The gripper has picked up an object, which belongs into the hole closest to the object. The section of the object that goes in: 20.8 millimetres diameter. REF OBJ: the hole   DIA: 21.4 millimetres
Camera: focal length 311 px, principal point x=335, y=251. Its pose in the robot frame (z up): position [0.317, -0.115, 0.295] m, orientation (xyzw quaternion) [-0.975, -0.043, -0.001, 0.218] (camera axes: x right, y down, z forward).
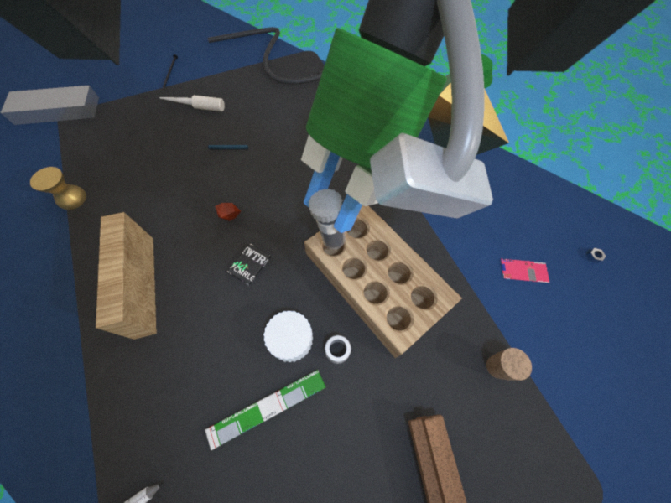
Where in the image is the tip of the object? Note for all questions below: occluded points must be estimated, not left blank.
x=334, y=239
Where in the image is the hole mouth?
x=333, y=244
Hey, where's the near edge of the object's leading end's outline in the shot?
x=333, y=248
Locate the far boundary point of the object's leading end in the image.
x=334, y=231
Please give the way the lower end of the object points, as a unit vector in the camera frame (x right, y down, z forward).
[0.11, 0.44, 0.89]
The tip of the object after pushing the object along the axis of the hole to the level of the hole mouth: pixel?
x=334, y=245
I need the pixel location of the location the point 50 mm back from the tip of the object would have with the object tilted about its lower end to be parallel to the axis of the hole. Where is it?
x=335, y=210
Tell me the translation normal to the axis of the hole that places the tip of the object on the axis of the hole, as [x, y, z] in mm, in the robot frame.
[-0.7, 0.6, 0.0]
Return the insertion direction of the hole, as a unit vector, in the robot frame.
[0.00, 0.00, -1.00]
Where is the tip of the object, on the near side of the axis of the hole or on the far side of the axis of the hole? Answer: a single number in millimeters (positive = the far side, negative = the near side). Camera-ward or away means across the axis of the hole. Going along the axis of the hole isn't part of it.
-0.7
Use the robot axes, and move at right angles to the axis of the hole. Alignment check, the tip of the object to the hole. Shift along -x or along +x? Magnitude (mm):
-x, 0.7 mm
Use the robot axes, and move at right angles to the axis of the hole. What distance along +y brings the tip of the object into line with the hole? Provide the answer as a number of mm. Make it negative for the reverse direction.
0.6
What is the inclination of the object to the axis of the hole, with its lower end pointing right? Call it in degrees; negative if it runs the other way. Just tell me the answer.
7.4
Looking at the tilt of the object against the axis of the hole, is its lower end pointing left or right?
Right
